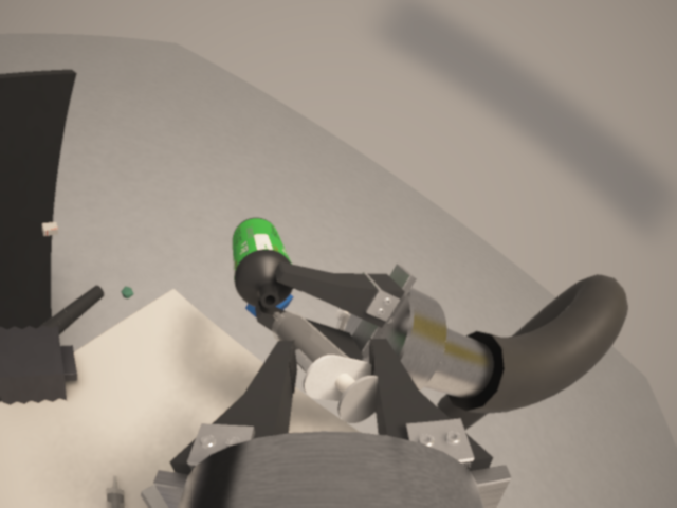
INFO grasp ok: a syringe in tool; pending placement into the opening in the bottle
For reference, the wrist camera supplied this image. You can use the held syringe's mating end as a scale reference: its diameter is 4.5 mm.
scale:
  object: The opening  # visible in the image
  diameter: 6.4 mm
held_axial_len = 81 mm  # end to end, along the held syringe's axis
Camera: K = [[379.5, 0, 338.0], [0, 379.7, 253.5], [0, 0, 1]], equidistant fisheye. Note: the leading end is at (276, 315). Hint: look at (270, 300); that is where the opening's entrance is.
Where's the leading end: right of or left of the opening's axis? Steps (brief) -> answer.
Leading end at (276, 315), opening at (270, 300)
Gap along the axis ≈ 21.9 mm
Pushed straight in, it lands at (271, 297)
Its miss has a component of 2.3 px right
Scale that way ≈ 1.68 px/mm
Offset = 2.3 / 1.68 = 1.4 mm
Answer: right

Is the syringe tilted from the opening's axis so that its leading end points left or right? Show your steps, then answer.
Leading end at (276, 315)
50 mm back along its center line: (322, 361)
If it were straight, that would be at (292, 370)
The difference has a component of 31.5 px right
At about 2.32 px/mm, that's 31.5 / 2.32 = 13.6 mm
Its rear end leans asin(13.6 / 50) = 16° that way, so its leading end points left
Answer: left

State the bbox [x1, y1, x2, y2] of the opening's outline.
[264, 295, 275, 304]

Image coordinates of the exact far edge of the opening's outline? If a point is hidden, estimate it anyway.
(271, 304)

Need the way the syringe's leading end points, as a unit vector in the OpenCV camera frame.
[-0.53, -0.27, 0.81]
